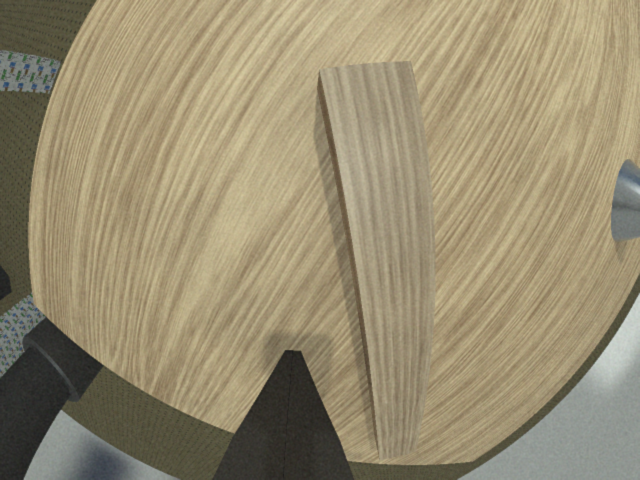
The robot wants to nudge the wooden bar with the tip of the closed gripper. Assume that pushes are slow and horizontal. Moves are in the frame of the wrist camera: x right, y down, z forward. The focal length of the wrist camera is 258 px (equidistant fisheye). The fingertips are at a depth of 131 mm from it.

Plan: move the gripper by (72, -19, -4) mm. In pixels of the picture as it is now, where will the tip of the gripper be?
(425, 323)

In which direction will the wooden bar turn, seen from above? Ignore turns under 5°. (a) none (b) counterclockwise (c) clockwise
c

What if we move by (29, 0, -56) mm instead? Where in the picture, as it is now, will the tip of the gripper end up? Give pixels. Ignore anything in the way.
(361, 423)

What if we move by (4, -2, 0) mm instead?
(300, 354)
